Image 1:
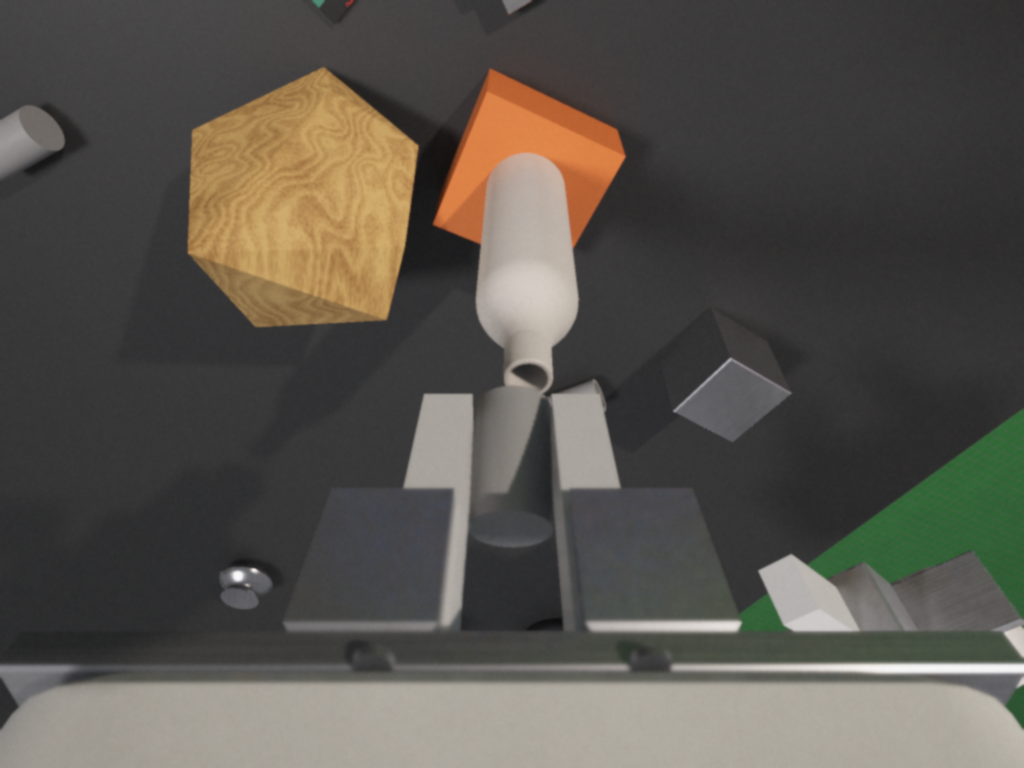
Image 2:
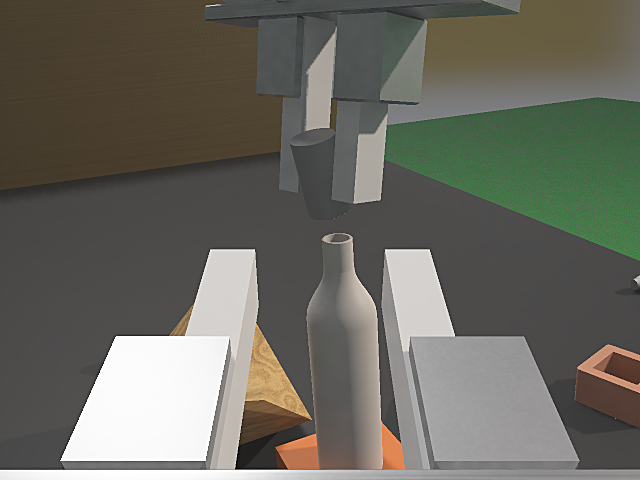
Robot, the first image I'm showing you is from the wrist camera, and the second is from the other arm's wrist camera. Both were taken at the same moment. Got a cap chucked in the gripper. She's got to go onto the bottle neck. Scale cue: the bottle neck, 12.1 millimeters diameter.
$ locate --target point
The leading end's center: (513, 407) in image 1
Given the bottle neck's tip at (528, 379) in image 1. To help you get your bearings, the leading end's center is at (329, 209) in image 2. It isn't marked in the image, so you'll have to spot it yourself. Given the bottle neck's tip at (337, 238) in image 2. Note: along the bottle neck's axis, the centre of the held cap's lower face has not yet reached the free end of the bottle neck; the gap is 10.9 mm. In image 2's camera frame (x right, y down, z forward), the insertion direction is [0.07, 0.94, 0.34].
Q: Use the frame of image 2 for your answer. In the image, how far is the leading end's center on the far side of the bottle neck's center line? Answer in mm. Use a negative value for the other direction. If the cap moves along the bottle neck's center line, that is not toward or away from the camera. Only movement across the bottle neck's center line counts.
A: 2.7
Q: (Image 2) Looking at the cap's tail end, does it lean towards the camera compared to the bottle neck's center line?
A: yes
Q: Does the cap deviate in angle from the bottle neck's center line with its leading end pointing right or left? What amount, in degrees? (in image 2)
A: right, 9 degrees
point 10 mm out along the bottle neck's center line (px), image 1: (528, 406)
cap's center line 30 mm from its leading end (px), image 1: (510, 527)
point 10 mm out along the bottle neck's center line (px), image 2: (335, 213)
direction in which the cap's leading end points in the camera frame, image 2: [0.22, 0.86, 0.47]
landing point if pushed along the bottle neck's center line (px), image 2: (331, 236)
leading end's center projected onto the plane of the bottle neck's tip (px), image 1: (513, 377)
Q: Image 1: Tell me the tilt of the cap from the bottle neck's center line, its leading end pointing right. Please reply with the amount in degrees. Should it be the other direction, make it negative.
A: 1
